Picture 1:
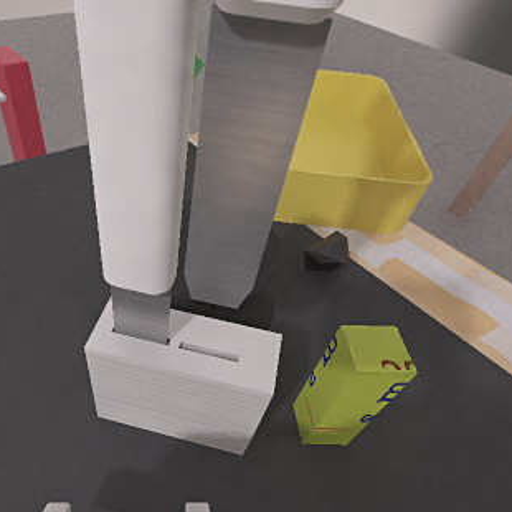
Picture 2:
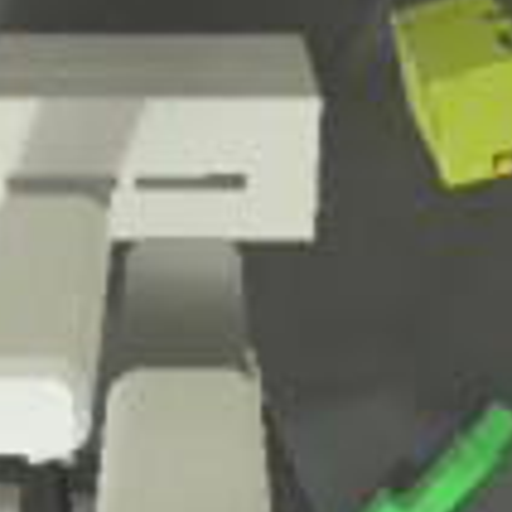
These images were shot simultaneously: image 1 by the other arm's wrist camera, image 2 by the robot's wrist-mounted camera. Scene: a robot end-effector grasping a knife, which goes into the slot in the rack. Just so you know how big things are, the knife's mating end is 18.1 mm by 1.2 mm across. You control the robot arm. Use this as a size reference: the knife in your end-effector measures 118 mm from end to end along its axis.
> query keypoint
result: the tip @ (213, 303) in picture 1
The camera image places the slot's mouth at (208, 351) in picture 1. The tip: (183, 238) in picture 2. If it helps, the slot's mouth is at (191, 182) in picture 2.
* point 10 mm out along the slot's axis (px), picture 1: (213, 330)
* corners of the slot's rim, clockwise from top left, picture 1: (180, 341), (239, 355), (238, 362), (178, 348)
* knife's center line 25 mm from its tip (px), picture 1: (230, 217)
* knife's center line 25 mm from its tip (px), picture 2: (183, 301)
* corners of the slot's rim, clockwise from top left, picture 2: (135, 175), (246, 175), (246, 190), (135, 190)
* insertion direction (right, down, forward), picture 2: [0.00, -0.49, 0.87]
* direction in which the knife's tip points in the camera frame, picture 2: [0.00, -0.49, 0.87]
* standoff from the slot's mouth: 22.0 mm
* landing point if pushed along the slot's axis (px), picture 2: (183, 190)
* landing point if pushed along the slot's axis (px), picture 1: (203, 354)
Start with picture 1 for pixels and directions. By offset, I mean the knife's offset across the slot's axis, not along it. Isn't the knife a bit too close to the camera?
Yes
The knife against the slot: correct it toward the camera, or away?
away
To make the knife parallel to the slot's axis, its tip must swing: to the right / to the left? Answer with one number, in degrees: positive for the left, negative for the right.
0
